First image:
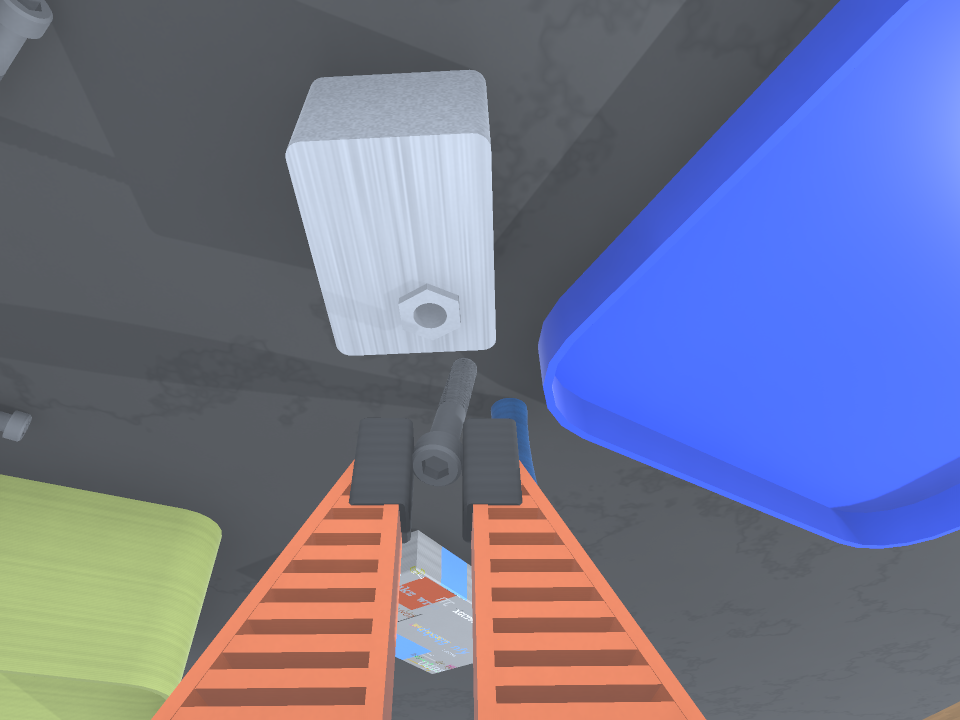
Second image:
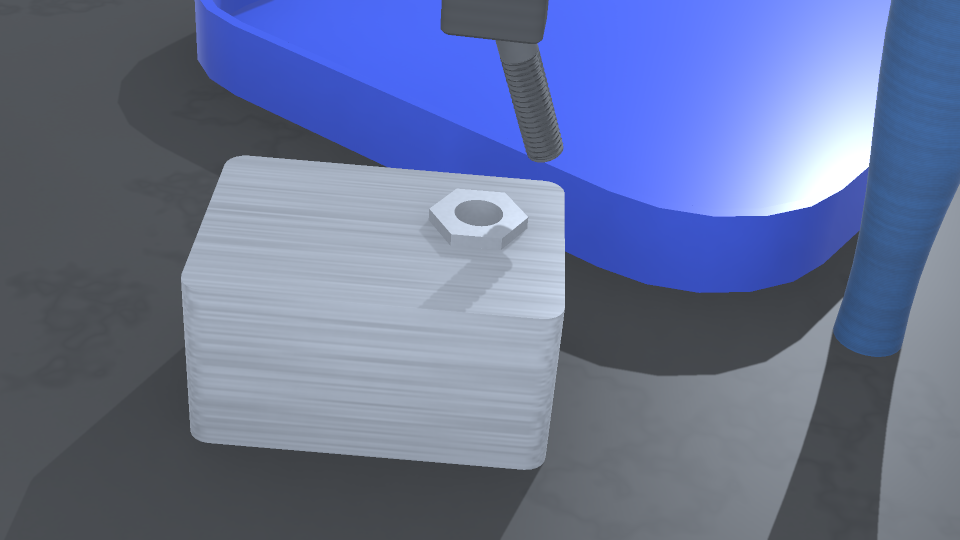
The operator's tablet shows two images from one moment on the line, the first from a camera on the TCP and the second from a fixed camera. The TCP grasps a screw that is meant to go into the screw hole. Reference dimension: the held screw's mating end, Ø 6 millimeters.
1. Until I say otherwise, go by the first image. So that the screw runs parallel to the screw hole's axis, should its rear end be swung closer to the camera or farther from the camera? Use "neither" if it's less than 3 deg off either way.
Farther

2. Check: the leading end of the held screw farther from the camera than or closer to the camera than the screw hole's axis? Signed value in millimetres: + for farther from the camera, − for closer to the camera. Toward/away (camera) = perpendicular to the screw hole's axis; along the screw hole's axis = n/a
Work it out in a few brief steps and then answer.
The first image: tip at (464, 368), screw hole at (430, 315)
The second image: tip at (545, 151), screw hole at (478, 212)
Let g be the gap along the axis, d the offset away from the first image's camera, and s the offset to the right in the first image
s ≈ 7.9 mm
In the first image it looks 11.5 mm out along the axis: 0.66 g + 0.75 d - 0.03 s = 11.5
In the second image it looks 9.5 mm across the axis (right is positive): 1.0 d + 0.09 s = 9.5
Solving: g = 7.8 mm, d = 8.8 mm
=> +8.8

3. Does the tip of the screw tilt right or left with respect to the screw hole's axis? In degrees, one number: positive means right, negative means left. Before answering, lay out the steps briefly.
Tip at (464, 368)
30 mm back along its center line: (441, 446)
If it were straight, that would be at (466, 480)
The difference has a component of 25.2 px left
At about 5.27 px/mm, that's 25.2 / 5.27 = 4.8 mm
Its rear end leans asin(4.8 / 30) = 9° that way, so its tip points right
=> +9

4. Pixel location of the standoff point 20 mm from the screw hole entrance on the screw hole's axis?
(427, 381)

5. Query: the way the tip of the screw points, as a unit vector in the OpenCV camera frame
[0.13, -0.47, 0.87]

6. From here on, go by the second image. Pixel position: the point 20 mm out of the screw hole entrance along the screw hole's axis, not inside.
(488, 97)

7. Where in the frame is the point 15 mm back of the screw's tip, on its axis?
(524, 72)

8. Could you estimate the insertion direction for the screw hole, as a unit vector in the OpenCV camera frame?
[-0.07, 0.82, 0.57]

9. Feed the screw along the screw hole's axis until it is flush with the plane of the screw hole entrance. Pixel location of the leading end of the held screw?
(540, 193)

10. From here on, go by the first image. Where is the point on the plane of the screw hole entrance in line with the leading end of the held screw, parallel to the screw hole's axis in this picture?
(464, 344)

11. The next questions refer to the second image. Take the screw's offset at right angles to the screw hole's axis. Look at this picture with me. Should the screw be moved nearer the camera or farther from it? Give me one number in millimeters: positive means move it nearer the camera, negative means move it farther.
+7.4 mm

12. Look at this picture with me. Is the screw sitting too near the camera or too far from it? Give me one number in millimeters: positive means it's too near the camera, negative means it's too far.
-7.4 mm

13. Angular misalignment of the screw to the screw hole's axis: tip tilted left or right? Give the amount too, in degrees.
Right, 17 deg

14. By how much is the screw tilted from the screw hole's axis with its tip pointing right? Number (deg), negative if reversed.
+17
